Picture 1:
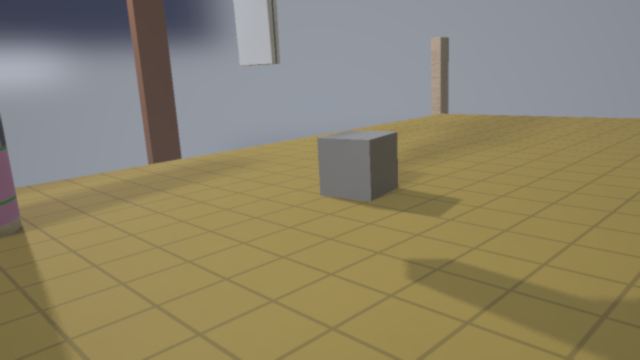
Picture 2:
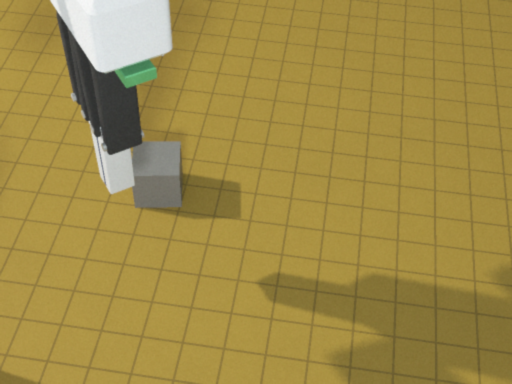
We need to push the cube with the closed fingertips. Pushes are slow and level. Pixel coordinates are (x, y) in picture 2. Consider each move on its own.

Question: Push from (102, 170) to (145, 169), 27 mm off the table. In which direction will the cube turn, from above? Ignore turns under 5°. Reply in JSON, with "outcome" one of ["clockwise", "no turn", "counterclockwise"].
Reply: {"outcome": "counterclockwise"}

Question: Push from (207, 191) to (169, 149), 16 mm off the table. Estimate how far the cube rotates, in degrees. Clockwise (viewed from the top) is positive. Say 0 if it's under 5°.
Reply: -30

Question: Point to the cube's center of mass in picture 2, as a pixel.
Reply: (157, 174)

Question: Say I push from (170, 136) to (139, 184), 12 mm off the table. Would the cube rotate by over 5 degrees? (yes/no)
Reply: yes

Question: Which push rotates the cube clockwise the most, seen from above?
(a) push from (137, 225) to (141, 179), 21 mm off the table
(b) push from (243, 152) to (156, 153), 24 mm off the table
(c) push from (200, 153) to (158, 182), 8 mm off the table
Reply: (a)

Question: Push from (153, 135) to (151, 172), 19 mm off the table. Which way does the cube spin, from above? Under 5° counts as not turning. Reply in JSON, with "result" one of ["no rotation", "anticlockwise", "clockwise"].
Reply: {"result": "anticlockwise"}

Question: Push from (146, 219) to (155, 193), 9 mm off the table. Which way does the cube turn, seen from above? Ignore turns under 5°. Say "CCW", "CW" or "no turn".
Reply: no turn

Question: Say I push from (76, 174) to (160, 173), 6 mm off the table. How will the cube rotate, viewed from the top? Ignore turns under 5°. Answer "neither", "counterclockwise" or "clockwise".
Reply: clockwise

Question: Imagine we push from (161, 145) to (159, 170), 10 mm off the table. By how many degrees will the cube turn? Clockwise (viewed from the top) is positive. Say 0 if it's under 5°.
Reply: 0
